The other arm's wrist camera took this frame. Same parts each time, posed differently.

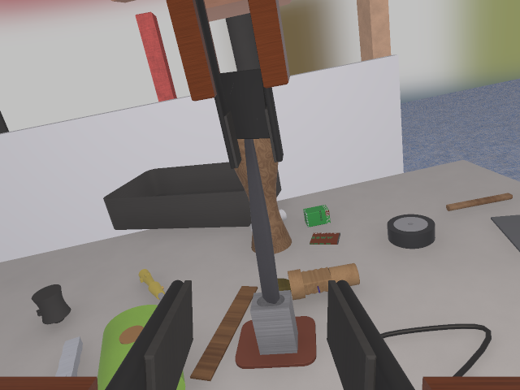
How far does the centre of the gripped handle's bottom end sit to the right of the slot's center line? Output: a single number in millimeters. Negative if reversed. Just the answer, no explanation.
1
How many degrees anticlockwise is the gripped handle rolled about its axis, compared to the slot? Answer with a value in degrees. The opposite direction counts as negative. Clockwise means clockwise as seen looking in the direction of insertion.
-21
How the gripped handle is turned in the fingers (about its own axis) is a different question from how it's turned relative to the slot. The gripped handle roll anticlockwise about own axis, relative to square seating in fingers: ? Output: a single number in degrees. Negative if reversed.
-21

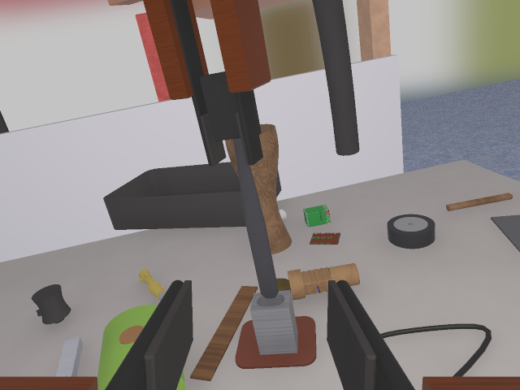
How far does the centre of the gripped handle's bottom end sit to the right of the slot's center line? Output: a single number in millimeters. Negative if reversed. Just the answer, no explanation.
0
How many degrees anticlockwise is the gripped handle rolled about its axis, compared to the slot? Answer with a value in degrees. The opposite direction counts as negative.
0
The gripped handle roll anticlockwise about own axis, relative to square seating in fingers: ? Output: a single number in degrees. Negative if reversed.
21

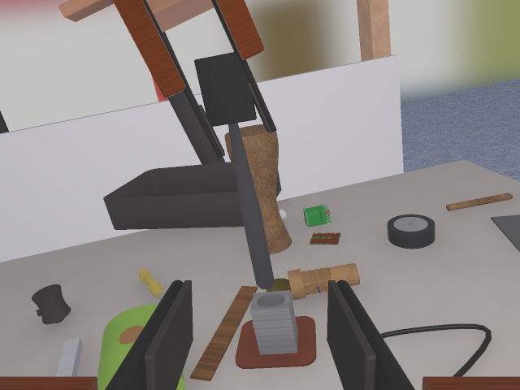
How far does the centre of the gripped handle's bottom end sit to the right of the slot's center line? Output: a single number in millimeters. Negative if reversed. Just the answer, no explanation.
-1
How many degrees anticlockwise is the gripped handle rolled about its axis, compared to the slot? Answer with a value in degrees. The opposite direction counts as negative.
0
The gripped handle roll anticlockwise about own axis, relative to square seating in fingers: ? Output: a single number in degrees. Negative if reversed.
-15
